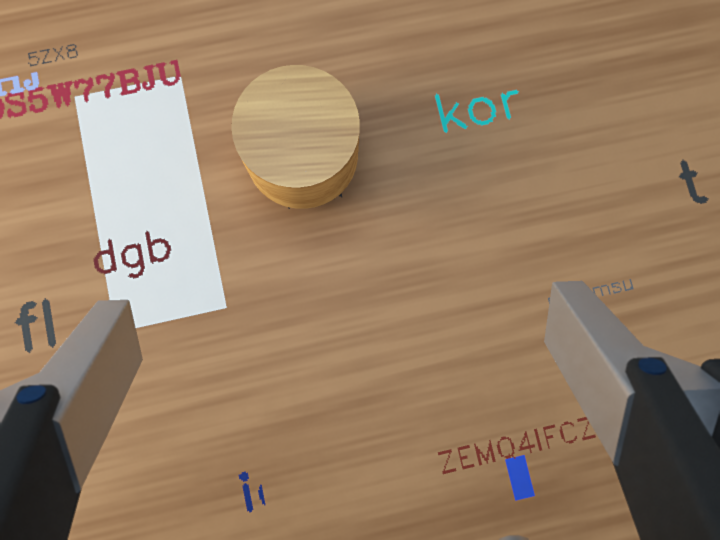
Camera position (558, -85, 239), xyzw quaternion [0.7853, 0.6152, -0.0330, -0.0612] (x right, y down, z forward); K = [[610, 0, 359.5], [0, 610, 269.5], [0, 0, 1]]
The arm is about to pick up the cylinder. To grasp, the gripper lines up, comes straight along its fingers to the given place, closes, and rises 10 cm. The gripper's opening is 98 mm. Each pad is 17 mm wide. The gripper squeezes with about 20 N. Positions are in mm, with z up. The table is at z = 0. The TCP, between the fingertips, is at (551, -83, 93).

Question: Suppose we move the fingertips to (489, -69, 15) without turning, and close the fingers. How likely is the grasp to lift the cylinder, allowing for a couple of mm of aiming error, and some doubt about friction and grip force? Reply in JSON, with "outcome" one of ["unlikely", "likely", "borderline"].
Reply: {"outcome": "likely"}
